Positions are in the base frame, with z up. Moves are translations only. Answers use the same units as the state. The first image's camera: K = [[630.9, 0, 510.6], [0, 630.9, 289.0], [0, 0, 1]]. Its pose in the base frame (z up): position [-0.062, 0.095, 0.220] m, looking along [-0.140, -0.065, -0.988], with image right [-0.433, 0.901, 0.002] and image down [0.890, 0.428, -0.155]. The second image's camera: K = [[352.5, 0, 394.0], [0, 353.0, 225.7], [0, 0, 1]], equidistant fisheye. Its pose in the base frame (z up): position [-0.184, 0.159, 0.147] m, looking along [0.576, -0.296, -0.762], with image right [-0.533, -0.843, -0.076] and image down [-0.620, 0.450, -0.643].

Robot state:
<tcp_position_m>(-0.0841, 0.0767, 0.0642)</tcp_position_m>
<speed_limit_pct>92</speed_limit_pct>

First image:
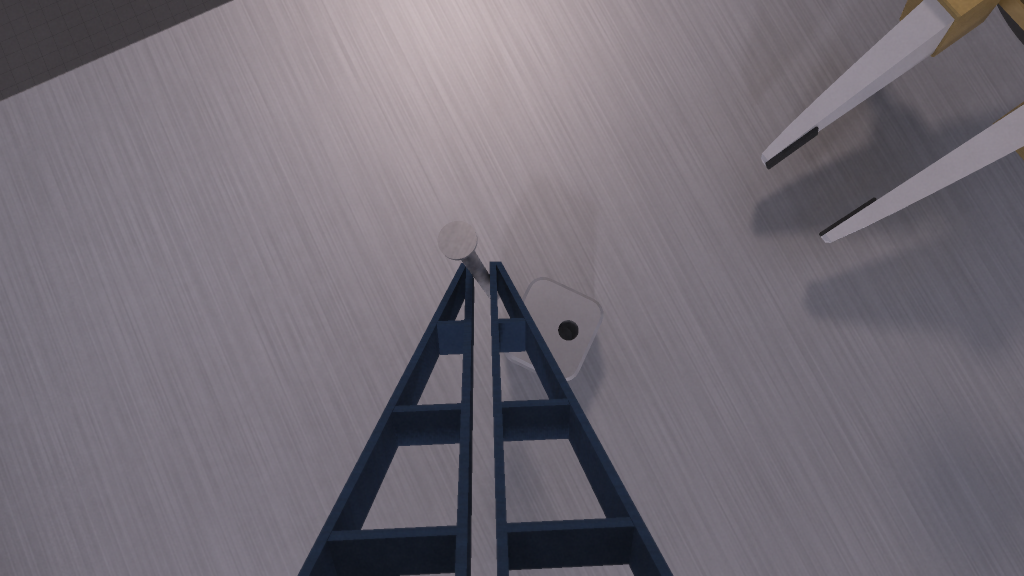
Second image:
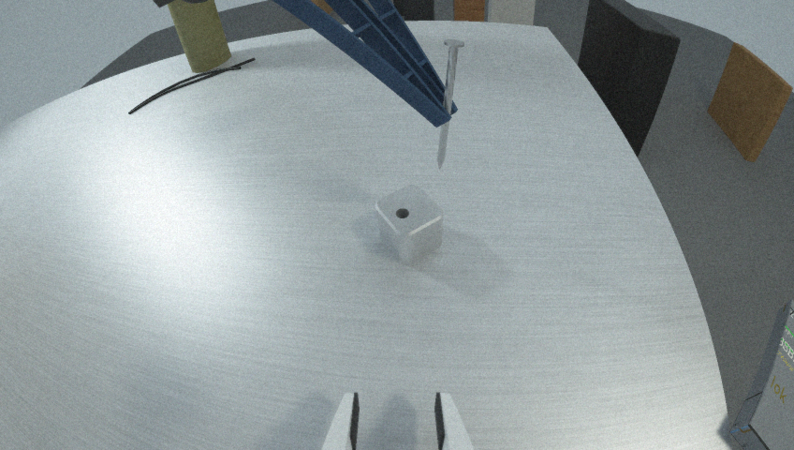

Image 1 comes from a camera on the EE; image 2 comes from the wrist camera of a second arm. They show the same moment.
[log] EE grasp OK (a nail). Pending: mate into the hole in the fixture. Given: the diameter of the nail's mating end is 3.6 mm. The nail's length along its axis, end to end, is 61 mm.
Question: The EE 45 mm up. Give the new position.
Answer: (-0.0841, 0.0767, 0.1092)
